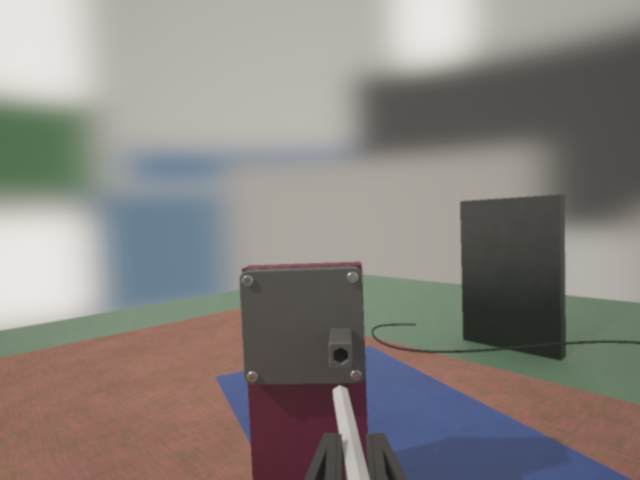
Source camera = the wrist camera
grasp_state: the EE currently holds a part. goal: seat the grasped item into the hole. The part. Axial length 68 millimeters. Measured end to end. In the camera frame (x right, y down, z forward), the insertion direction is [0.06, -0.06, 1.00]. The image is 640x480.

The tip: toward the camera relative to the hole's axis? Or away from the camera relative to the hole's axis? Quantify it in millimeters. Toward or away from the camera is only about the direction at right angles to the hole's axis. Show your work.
Tip at (340, 393), hole at (340, 356)
Gap along the axis ≈ 23.5 mm
Pushed straight in, it lands at (340, 372)
Its miss has a component of 16.7 px away from the camera
Scale that way ≈ 1.94 px/mm
Offset = 16.7 / 1.94 = 8.6 mm
Answer: Away, 8.6 mm
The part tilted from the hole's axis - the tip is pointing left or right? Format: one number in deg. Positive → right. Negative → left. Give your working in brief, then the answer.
Tip at (340, 393)
50 mm back along its center line: (354, 463)
If it were straight, that would be at (337, 460)
The difference has a component of 16.8 px right
At about 3.1 px/mm, that's 16.8 / 3.1 = 5.4 mm
Its rear end leans asin(5.4 / 50) = 6° that way, so its tip points left
Answer: -6
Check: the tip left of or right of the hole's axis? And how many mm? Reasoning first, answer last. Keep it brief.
Tip at (340, 393), hole at (340, 356)
Gap along the axis ≈ 23.5 mm
Pushed straight in, it lands at (340, 372)
Its miss has a component of 0.8 px right
Scale that way ≈ 1.98 px/mm
Offset = 0.8 / 1.98 = 0.4 mm
Answer: Right, 0.4 mm
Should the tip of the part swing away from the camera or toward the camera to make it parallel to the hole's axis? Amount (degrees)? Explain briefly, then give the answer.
If it were straight, the part would be seen about 24° from end-on
It's seen about 26° from end-on
Its rear end leans 26 - 24 = 2° away from the camera, so its tip points toward the camera
Answer: Away, 2°
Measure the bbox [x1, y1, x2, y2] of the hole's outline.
[333, 348, 348, 363]
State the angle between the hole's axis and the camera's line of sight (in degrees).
19°
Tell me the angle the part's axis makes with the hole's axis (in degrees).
6°
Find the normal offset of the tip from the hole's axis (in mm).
8.6 mm
